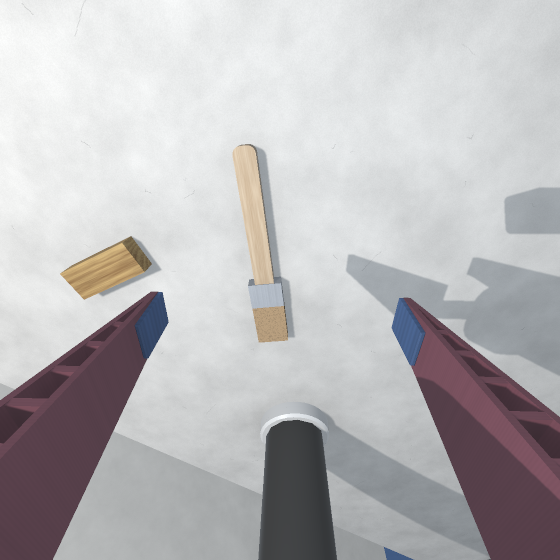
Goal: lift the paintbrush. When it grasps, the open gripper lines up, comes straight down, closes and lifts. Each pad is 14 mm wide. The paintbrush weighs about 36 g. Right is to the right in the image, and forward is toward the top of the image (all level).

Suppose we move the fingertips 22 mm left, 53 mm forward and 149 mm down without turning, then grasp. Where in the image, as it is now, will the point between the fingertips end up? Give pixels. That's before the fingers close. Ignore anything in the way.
(253, 134)

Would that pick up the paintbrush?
No

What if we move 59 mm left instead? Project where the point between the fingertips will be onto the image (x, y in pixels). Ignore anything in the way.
(129, 308)

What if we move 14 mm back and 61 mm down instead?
(282, 269)
